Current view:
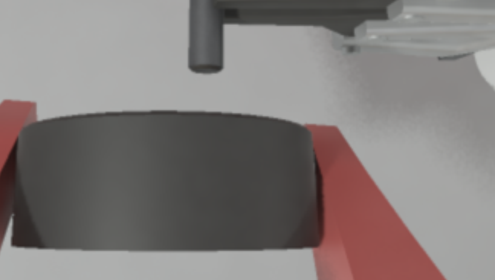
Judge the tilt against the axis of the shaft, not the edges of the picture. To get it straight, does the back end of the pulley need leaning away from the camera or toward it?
Away from the camera

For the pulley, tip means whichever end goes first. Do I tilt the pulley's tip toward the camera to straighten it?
Yes.

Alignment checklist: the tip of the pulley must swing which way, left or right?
right

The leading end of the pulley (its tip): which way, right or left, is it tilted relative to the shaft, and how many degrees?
Left, 1.6°

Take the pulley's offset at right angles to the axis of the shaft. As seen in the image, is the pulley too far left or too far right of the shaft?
Too far left

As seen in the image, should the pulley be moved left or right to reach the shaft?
Right

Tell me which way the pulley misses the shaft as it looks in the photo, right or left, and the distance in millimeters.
Left, 7.4 millimeters
